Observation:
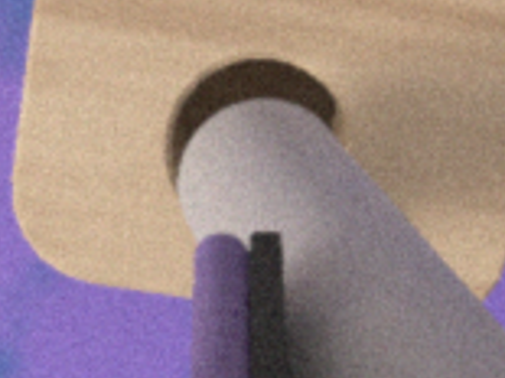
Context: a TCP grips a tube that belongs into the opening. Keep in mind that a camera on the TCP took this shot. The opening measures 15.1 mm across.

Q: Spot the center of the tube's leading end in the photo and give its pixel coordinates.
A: [261, 182]
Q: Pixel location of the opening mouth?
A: [260, 148]
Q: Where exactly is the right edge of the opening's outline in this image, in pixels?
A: [349, 148]
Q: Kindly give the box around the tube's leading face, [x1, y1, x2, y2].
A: [178, 99, 343, 262]
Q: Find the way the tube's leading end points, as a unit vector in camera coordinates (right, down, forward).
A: [-0.14, -0.32, 0.94]
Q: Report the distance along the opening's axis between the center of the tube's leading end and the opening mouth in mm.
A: Hard to tell when looking along the axis: roughly 0 to 13 mm. A look from the side would help.
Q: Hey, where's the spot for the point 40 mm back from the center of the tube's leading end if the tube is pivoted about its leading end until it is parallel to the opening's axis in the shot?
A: [271, 298]
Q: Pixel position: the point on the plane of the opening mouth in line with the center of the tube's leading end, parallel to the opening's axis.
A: [259, 164]
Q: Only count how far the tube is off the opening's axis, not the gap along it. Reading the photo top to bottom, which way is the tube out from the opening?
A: Toward the bottom
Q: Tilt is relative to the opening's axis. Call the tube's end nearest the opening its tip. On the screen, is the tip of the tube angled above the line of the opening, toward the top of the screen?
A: Yes
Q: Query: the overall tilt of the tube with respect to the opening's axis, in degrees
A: 10°
